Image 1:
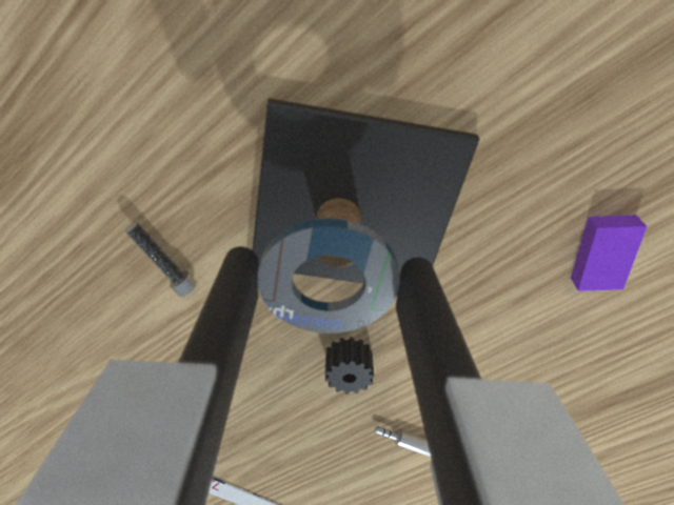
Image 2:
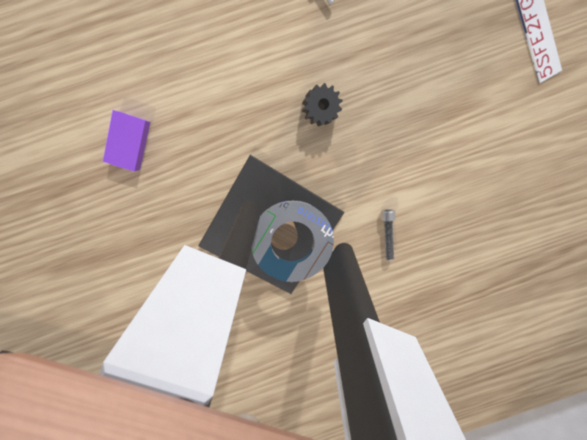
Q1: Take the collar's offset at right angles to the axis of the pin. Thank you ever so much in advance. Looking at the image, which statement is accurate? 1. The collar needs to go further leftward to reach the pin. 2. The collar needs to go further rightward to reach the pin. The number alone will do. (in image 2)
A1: 1
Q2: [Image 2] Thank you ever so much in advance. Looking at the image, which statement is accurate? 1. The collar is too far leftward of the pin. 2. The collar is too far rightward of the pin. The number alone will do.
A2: 2
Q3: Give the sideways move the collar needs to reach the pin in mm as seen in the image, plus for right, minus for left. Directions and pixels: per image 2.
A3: -4 mm
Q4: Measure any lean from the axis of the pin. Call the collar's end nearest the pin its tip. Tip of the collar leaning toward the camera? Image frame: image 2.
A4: No
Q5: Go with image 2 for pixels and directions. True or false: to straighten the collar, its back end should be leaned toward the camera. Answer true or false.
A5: false
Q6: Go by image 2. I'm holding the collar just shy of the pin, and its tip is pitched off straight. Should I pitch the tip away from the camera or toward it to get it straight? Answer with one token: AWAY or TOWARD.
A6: TOWARD
